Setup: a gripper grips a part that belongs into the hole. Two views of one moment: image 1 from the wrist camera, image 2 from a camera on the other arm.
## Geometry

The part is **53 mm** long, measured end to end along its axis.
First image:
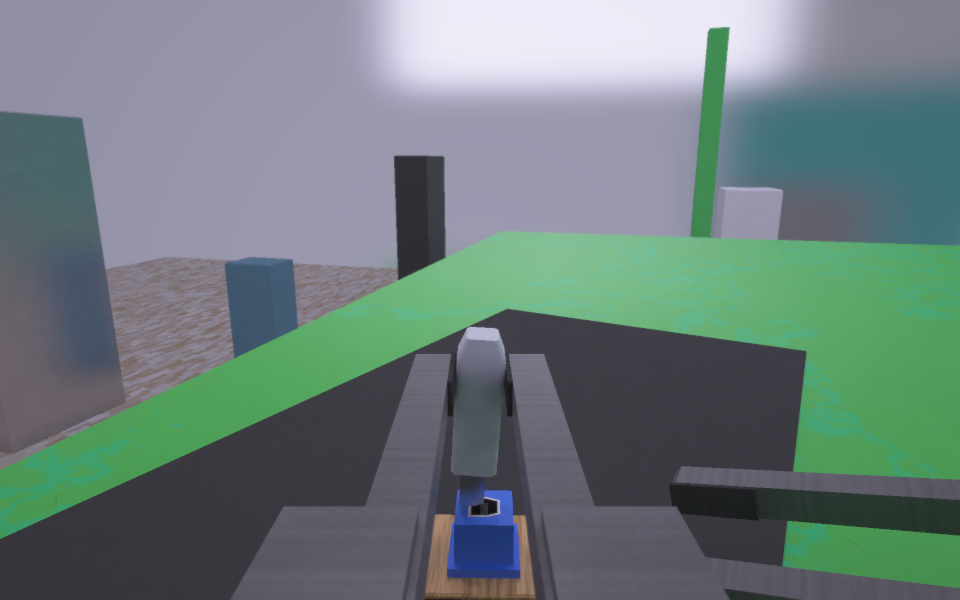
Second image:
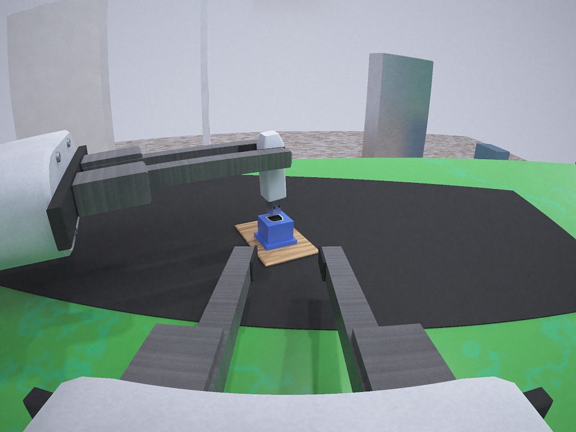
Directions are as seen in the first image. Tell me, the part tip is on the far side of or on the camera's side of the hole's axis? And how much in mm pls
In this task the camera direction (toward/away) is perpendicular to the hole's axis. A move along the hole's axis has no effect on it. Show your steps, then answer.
The first image: bottom at (471, 497), hole at (484, 506)
The second image: bottom at (274, 212), hole at (275, 218)
Let g be the gap along the axis, d the offset away from the first image's camera, and s the offset to the right in the first image
s ≈ -3.8 mm
In the first image it looks 2.7 mm out along the axis: 0.84 g + 0.55 d + 0.01 s = 2.7
In the second image it looks -0.5 mm across the axis (right is positive): 0.89 d + 0.45 s = -0.5
Solving: g = 2.4 mm, d = 1.4 mm
=> far side, 1.4 mm
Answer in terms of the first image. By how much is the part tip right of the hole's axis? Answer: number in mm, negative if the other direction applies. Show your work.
Bottom at (471, 497), hole at (484, 506)
Gap along the axis ≈ 2.3 mm
Pushed straight in, it lands at (471, 504)
Its miss has a component of 12.7 px left
Scale that way ≈ 3.35 px/mm
Offset = 12.7 / 3.35 = 3.8 mm
=> -3.8
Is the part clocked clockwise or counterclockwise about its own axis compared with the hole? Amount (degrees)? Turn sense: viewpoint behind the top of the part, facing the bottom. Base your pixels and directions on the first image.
counterclockwise, 1 degree
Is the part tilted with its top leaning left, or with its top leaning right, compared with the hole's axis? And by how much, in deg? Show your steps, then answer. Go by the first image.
Bottom at (471, 497)
50 mm back along its center line: (482, 344)
If it were straight, that would be at (470, 337)
The difference has a component of 11.2 px right
At about 3.64 px/mm, that's 11.2 / 3.64 = 3.1 mm
Its top leans asin(3.1 / 50) = 4° that way, so its bottom points left
=> right, 4 degrees
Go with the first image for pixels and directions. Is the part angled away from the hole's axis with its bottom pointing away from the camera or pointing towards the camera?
away
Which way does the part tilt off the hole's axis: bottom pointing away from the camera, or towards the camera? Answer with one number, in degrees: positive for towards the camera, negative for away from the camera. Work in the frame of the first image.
-6
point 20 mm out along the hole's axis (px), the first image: (484, 445)
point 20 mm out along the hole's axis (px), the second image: (275, 189)
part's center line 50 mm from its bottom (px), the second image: (269, 138)
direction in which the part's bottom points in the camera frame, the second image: [0.04, 0.85, 0.52]
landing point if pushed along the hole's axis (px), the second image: (274, 215)
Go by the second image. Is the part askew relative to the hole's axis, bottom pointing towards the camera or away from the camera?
away
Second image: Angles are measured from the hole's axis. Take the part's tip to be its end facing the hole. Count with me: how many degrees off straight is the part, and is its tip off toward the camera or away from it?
6 degrees, away from the camera.
